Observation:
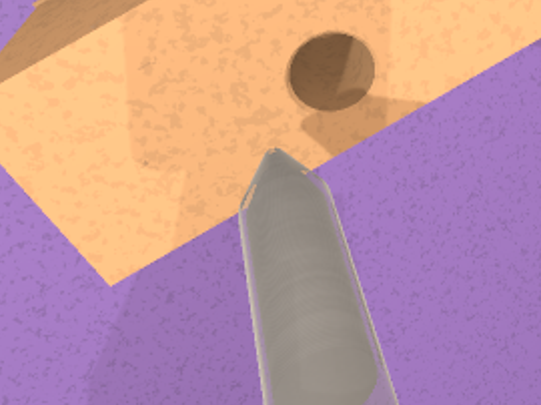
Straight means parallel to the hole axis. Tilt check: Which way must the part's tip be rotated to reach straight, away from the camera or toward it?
The tip must be rotated 5.7° away from the camera.

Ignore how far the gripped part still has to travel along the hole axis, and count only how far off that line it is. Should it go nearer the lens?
Yes

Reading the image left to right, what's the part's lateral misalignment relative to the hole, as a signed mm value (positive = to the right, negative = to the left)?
-11.7 mm

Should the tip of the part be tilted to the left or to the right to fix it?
The tip should be tilted to the right.
